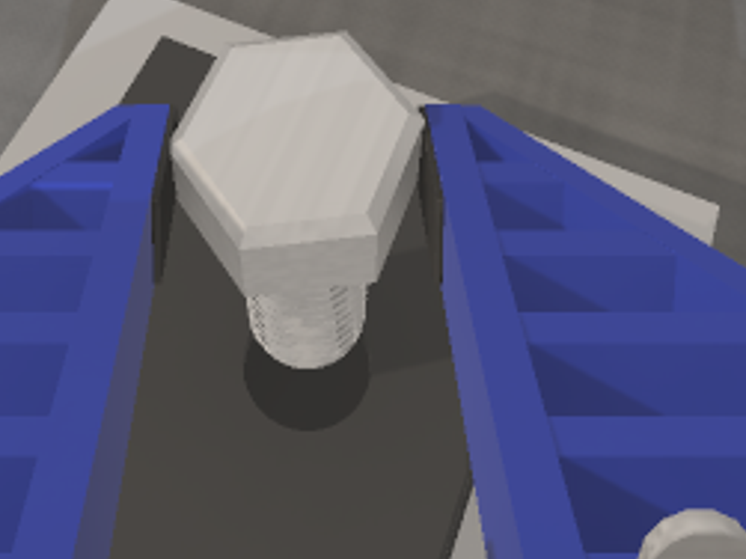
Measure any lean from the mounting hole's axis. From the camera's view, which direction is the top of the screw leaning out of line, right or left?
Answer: Left
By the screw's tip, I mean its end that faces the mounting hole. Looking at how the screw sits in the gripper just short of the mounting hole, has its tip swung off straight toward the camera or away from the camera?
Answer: Its tip has swung 2° away from the camera.
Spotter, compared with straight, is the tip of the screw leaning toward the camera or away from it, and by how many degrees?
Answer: Away from the camera, 2°
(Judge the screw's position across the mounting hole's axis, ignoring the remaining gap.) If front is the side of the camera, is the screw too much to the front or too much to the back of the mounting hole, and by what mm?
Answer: Too much to the back, 3.1 mm.
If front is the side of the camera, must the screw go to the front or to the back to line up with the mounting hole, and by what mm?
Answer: To the front, 3.1 mm.
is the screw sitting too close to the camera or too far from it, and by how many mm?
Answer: too far from the camera, 3.1 mm
